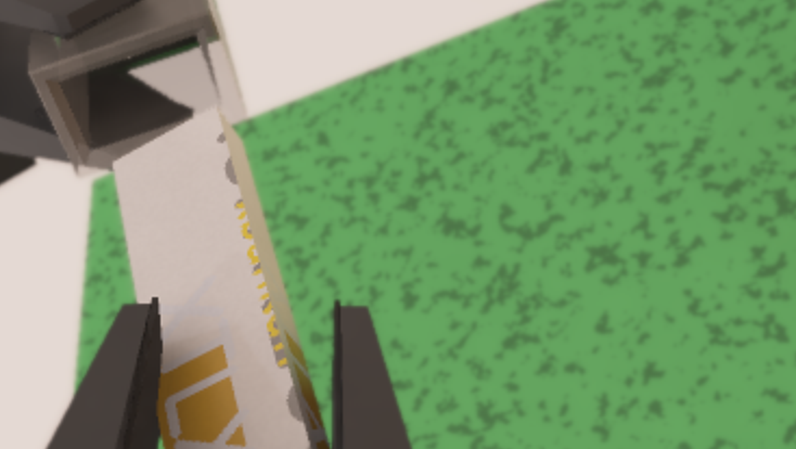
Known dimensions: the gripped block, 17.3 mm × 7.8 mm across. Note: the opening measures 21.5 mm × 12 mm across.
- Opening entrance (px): [142, 98]
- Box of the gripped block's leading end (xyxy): [112, 104, 242, 195]
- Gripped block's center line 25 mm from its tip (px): [205, 271]
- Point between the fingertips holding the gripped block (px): [247, 347]
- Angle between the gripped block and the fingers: 17 degrees
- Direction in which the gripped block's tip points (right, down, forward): [-0.23, -0.75, 0.62]
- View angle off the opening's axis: 23 degrees

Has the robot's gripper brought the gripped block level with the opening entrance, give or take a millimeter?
No
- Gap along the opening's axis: 11.4 mm
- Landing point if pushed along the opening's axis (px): [172, 118]

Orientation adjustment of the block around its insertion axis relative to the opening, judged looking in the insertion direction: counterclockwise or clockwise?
clockwise

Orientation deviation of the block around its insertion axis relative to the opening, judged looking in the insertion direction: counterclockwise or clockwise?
counterclockwise

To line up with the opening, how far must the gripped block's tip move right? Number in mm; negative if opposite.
-4.1

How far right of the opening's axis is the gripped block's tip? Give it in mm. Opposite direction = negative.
4.1

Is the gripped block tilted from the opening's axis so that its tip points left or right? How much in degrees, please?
3 degrees left

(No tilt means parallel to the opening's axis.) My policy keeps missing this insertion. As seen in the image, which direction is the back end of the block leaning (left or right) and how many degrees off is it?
Right, 3 degrees

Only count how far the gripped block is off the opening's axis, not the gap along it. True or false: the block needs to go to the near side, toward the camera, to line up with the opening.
True

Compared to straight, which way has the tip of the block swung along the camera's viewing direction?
Toward the camera

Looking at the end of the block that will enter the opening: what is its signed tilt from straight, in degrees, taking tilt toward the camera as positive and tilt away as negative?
13°

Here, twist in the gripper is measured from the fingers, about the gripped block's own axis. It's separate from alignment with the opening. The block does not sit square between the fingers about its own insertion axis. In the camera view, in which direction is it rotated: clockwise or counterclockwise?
Counterclockwise

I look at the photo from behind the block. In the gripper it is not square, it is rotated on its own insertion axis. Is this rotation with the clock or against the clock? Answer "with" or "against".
against

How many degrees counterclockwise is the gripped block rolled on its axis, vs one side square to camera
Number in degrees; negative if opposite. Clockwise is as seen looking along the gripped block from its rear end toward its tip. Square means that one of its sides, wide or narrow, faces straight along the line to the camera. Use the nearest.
20
